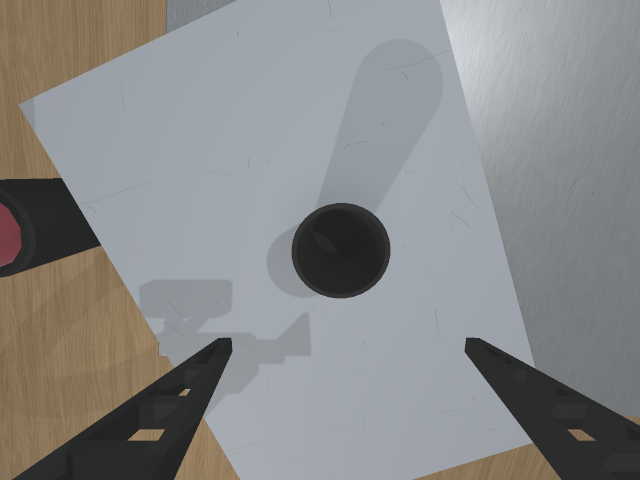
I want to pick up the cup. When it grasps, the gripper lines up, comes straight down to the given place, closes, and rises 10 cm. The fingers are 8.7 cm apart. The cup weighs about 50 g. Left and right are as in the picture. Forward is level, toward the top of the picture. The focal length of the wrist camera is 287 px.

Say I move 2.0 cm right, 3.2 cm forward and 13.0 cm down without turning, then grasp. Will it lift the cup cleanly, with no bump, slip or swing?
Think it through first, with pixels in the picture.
Open fingertips: (303, 211) and (414, 211)
Their height above the table: 4.7 cm
Way in: a finger hits the cup at (301, 223).
Answer: No

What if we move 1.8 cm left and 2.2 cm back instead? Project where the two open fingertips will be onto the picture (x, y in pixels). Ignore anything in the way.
(189, 393) and (412, 393)

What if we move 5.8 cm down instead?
(262, 285) and (415, 285)

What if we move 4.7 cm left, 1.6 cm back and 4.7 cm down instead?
(172, 321) and (332, 321)
